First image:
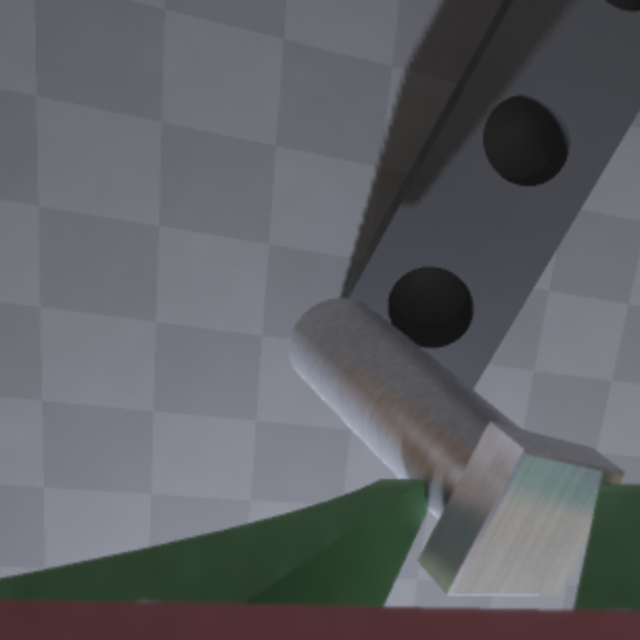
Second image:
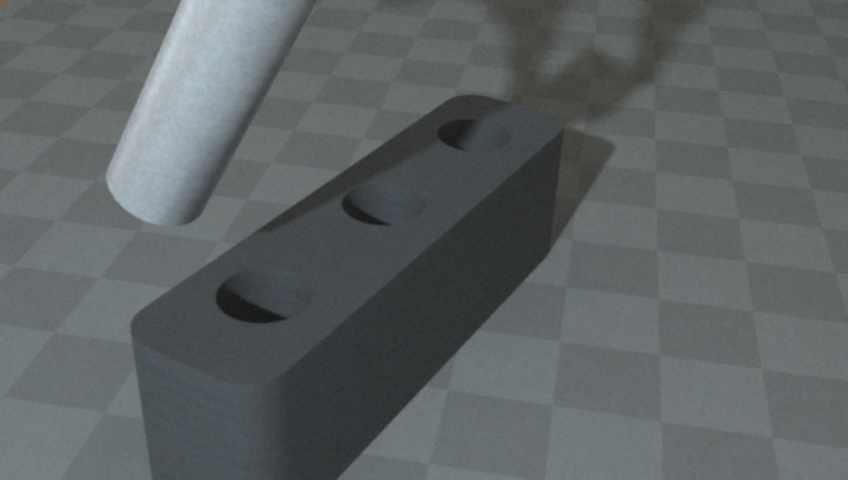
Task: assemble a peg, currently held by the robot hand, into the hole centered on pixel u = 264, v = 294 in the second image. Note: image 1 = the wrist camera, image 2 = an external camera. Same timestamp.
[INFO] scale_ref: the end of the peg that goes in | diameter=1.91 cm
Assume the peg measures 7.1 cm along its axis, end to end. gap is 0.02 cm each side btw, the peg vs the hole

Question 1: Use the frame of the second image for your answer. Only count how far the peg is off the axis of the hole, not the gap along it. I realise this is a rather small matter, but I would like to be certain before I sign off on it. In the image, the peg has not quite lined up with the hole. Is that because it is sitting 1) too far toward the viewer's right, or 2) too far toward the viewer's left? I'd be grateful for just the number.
2

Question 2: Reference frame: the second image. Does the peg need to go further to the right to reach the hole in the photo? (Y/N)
Y

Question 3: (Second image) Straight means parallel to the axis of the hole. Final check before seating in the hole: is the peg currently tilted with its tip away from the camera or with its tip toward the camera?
It is tilted with its tip 17° away from the camera.

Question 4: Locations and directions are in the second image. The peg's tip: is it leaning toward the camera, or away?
away

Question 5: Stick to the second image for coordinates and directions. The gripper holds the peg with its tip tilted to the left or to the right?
The tip is tilted to the left.

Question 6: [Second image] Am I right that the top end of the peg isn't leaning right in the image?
No
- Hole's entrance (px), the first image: x=431, y=308
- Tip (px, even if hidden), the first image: x=333, y=338
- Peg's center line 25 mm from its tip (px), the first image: x=392, y=392
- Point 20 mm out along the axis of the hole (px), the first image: x=434, y=330
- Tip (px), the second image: x=154, y=194
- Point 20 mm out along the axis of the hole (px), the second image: x=259, y=208
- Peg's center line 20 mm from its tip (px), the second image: x=190, y=120
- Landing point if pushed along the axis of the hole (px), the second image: x=165, y=292
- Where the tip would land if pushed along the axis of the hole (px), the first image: x=341, y=311
